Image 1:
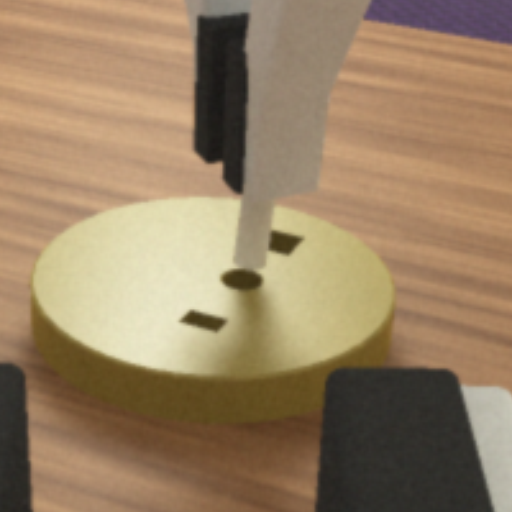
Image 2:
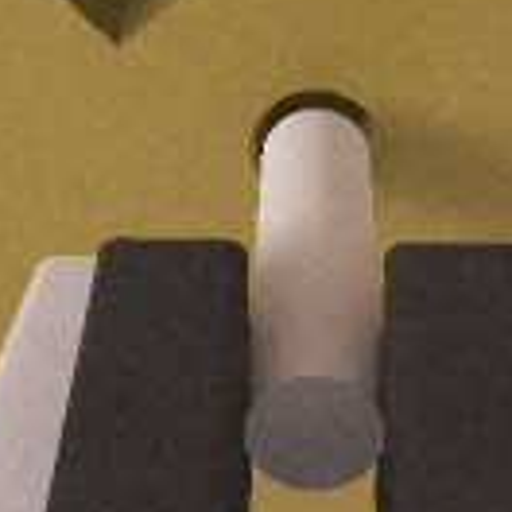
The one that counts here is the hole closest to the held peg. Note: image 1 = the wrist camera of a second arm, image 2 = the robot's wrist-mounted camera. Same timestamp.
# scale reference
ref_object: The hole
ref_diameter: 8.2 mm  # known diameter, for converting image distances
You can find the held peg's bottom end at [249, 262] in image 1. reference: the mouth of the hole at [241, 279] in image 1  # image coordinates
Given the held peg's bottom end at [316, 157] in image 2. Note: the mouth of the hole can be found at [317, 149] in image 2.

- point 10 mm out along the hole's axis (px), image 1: [244, 236]
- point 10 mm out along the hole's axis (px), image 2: [316, 232]
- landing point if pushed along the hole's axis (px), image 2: [316, 129]
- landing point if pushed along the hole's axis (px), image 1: [248, 277]

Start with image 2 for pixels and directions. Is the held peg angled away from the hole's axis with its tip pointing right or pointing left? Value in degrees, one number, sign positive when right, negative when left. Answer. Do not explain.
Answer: 0

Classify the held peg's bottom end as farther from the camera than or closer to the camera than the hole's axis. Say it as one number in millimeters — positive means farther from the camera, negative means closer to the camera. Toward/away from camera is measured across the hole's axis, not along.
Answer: -1.5

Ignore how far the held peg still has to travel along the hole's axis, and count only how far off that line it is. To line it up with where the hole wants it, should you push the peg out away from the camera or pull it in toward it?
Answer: Push out

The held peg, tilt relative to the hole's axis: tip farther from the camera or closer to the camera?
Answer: farther

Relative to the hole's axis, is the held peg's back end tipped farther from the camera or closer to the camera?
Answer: closer

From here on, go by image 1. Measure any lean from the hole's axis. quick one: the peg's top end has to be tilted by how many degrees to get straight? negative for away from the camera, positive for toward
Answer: +2°

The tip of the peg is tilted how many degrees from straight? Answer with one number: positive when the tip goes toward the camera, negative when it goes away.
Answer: +2°
